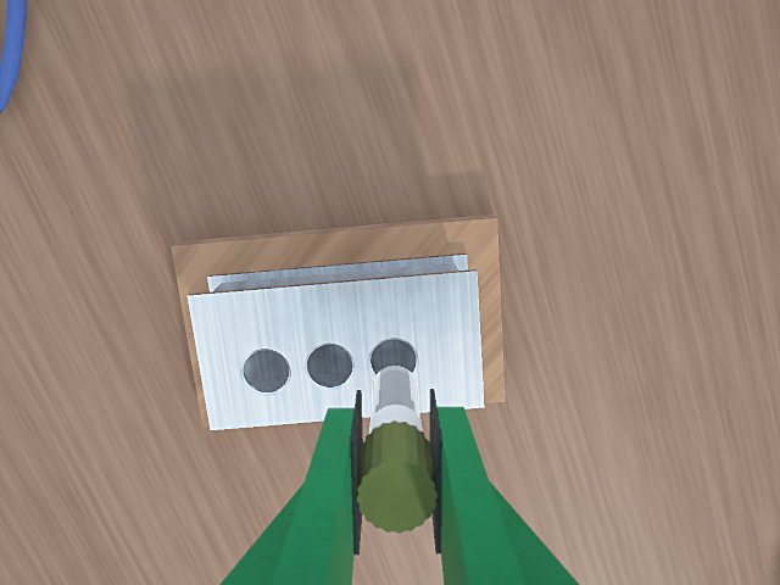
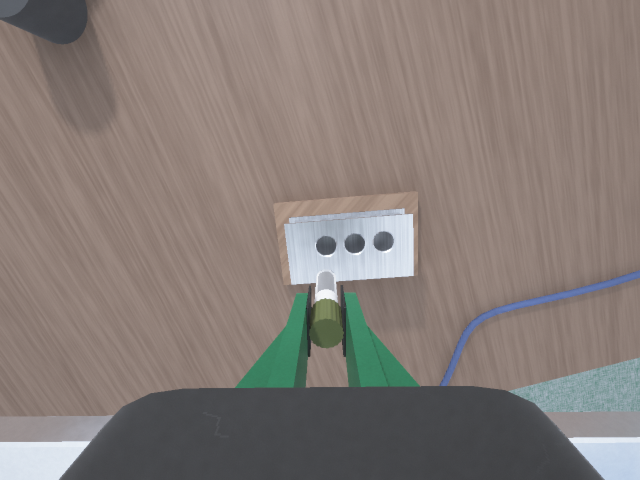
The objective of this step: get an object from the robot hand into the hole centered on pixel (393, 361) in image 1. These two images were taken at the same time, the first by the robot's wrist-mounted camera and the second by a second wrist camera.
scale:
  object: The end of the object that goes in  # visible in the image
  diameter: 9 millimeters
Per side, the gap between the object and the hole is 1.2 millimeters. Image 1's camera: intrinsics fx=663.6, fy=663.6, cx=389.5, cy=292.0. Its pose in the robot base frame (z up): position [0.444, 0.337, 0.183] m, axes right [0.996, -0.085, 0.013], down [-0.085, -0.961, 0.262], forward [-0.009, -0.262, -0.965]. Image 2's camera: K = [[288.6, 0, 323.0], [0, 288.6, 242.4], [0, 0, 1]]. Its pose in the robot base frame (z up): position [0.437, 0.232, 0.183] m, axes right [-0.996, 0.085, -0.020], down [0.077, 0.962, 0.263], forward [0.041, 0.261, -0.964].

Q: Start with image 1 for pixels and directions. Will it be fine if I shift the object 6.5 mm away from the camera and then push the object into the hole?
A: Not yet. Tilt the object's tail end 2 deg away from the camera, pivoting on its leading end. Then make that move, and slide it straight in.
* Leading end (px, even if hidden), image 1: (394, 384)
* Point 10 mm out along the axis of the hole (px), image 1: (394, 377)
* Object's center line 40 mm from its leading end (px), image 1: (396, 484)
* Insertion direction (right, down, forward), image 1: [-0.01, -0.26, 0.96]
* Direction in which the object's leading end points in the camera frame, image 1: [0.00, -0.22, 0.97]
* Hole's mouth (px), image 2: (326, 246)
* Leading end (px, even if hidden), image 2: (326, 277)
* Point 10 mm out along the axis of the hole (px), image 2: (325, 251)
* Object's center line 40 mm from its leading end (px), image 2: (326, 327)
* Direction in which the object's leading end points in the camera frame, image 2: [0.01, -0.30, 0.95]
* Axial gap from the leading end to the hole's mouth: 29.8 mm
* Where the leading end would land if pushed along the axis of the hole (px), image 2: (326, 257)
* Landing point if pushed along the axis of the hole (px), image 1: (392, 337)
